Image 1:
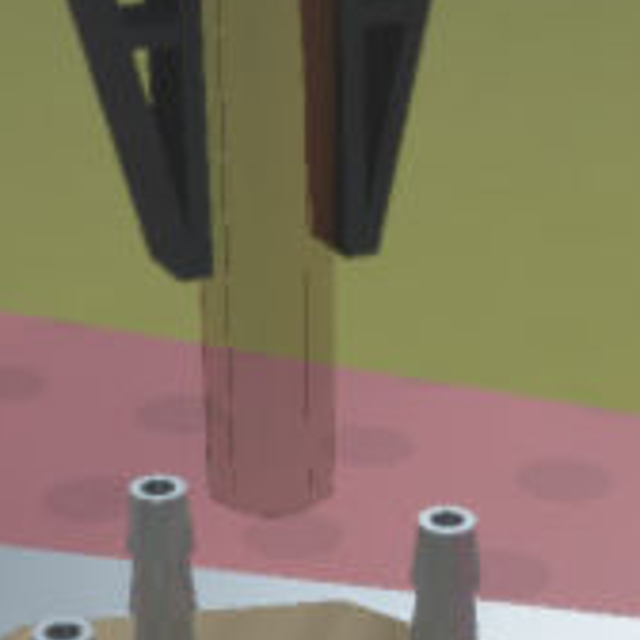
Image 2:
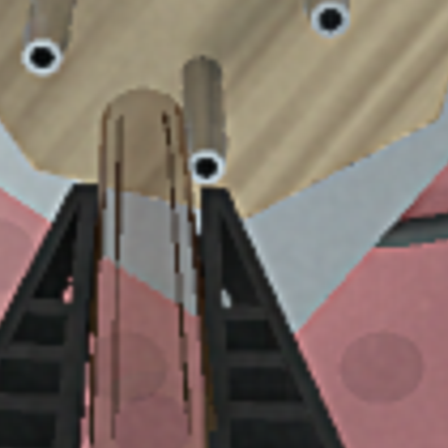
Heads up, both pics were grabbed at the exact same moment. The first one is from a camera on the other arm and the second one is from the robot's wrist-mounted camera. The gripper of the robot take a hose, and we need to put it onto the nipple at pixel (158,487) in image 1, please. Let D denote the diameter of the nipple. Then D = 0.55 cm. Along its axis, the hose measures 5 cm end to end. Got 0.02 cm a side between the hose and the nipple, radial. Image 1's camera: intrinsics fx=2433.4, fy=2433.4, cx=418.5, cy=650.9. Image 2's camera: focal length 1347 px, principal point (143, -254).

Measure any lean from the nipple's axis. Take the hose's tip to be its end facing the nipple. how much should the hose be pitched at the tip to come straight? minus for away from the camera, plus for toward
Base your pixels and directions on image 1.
+5°
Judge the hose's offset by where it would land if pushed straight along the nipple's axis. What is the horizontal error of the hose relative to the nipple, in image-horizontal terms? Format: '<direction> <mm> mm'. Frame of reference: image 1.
right 8.6 mm
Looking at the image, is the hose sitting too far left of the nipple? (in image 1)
No
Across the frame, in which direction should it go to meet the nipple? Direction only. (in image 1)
left
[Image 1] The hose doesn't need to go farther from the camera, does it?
Yes, it does.
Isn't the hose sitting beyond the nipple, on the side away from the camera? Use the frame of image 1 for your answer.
No
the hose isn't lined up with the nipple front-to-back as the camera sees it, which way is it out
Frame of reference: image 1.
forward, toward the camera
